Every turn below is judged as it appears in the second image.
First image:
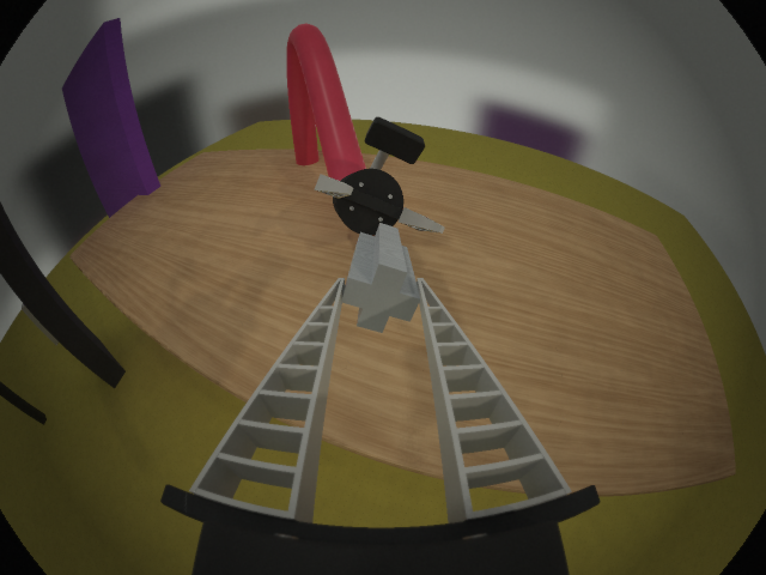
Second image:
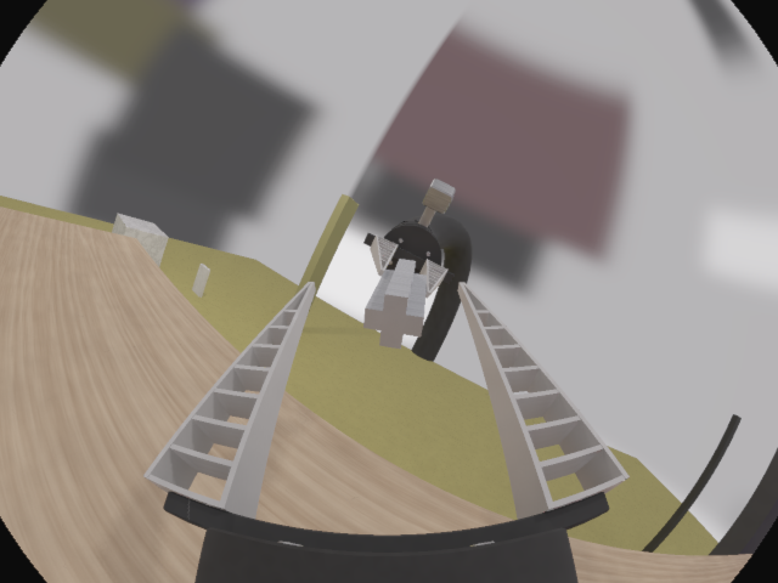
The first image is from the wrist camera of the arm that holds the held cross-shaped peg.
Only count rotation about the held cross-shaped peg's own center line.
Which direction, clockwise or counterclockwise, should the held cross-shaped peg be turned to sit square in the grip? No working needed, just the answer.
Clockwise
